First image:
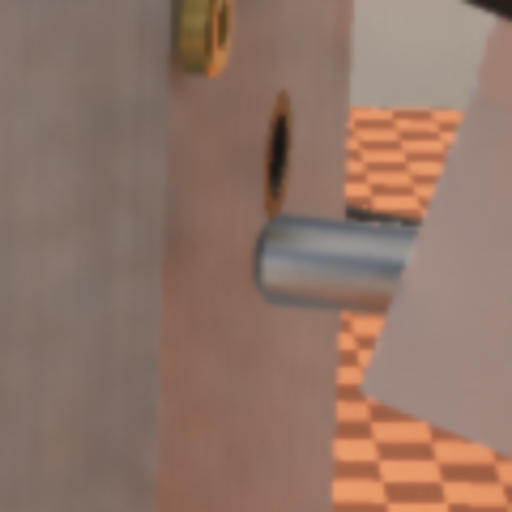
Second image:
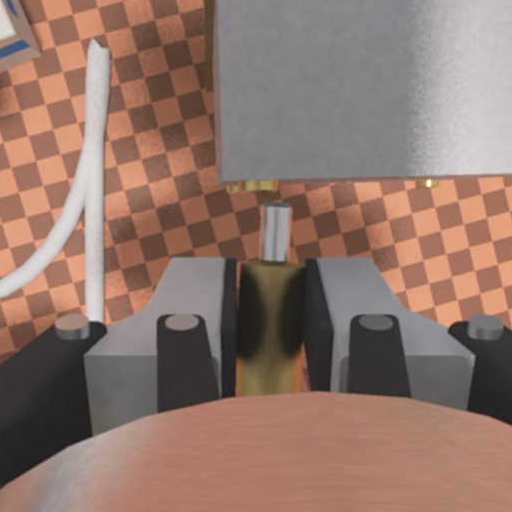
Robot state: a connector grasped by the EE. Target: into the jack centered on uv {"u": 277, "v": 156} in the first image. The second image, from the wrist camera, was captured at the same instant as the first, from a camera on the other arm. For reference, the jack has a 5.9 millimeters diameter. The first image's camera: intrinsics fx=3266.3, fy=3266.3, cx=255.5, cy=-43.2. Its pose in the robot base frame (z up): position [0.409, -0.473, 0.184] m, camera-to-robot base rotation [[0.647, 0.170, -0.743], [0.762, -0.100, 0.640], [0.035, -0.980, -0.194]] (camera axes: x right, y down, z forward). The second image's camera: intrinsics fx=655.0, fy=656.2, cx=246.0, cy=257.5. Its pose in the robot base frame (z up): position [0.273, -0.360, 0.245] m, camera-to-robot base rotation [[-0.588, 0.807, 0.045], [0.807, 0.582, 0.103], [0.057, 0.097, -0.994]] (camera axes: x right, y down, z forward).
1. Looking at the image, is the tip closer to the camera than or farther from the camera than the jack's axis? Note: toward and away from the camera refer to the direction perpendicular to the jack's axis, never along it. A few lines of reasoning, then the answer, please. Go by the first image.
The first image: tip at (262, 257), jack at (277, 156)
The second image: tip at (277, 202), jack at (403, 178)
Let g be the gap along the axis, d the offset away from the first image's camera, and s the offset downward in the first image
s ≈ 6.5 mm
In the first image it looks -0.4 mm out along the axis: 0.98 g + 0.19 d = -0.4
In the second image it looks -22.0 mm across the axis (right is positive): 0.84 d - 0.54 s = -22.0
Solving: g = 3.9 mm, d = -22.0 mm
=> Closer
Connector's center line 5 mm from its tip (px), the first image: (342, 266)
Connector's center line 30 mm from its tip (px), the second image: (267, 367)
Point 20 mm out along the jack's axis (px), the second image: (403, 288)
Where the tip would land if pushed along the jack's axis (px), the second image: (276, 181)
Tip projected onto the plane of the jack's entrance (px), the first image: (201, 252)
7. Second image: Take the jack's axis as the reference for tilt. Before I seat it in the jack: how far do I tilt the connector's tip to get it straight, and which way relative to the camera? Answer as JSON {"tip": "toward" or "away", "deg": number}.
{"tip": "toward", "deg": 2}
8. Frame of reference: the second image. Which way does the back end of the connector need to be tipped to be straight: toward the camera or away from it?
The back end needs to be tipped away from the camera.
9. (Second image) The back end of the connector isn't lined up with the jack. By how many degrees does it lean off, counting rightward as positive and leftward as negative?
-4°
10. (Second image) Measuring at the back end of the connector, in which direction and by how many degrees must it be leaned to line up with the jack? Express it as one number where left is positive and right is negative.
-4°
